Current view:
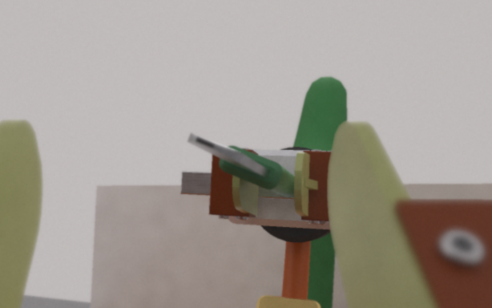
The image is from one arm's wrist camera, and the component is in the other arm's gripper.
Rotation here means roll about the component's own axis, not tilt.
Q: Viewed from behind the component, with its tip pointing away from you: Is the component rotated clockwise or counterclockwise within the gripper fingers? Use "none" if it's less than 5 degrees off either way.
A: counterclockwise
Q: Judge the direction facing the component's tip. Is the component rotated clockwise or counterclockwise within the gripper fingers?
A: clockwise
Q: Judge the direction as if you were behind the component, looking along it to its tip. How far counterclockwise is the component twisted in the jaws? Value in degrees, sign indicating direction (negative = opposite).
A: 19.9
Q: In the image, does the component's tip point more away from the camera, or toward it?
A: toward
